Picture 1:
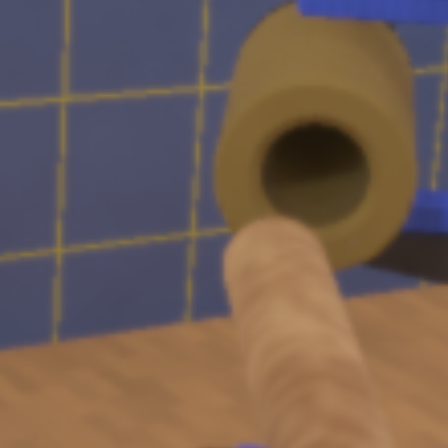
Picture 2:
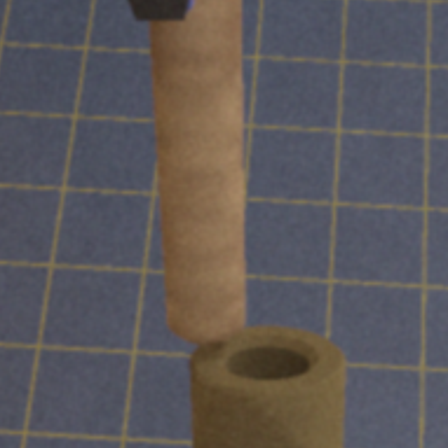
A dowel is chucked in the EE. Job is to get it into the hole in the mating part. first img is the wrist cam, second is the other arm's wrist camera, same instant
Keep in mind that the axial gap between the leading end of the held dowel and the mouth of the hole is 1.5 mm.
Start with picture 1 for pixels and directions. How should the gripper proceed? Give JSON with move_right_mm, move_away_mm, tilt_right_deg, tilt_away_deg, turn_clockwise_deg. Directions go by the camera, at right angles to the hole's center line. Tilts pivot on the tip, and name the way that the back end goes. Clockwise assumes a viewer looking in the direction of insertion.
{"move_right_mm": 2.3, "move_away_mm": -6.1, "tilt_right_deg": -9, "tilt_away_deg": 1, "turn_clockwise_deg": 0}

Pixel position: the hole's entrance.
(314, 179)

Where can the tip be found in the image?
(273, 261)

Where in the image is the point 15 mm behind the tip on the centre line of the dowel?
(296, 340)

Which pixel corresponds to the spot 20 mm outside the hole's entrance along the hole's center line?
(305, 278)

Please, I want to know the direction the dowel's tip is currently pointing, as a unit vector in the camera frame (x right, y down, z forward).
[-0.15, -0.40, 0.90]

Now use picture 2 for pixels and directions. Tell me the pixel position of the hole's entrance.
(267, 357)

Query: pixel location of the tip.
(206, 329)

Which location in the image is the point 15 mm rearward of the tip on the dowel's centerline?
(201, 187)

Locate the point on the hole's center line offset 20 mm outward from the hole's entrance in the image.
(267, 147)

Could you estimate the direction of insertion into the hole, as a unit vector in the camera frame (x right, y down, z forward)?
[0.00, 0.86, 0.52]

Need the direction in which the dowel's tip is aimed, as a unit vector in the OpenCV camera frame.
[-0.01, 0.77, 0.64]

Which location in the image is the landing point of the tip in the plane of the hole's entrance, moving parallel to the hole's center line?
(206, 343)

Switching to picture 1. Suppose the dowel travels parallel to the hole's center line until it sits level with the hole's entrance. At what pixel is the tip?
(274, 254)
